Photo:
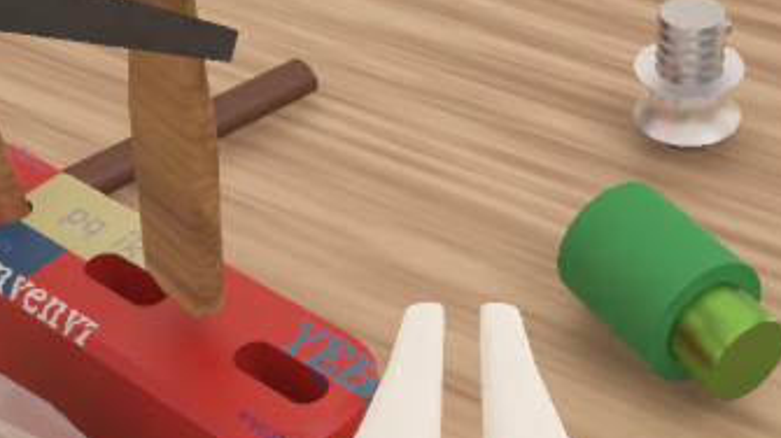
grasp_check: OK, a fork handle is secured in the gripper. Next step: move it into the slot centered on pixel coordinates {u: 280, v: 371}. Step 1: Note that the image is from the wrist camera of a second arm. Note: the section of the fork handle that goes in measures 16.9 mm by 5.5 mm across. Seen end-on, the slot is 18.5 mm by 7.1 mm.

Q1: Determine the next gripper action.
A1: Tilt the fork handle's rear end 6 degrees left and 8 degrees away from the camera, pivoting on its leading end. Turn it 4 degrees counterclockwise, as seen from its rear end. Shift the fork handle 12.3 mm right and 17.3 mm toward the camera. Then slide it straight in.
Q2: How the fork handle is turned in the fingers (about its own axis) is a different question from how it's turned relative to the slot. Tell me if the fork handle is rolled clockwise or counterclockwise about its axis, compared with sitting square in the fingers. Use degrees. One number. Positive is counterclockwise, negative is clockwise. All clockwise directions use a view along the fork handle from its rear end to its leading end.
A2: -4
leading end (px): (185, 298)
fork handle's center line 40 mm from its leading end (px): (171, 114)
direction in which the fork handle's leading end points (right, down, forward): [-0.10, 0.70, 0.71]
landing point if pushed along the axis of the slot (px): (189, 316)
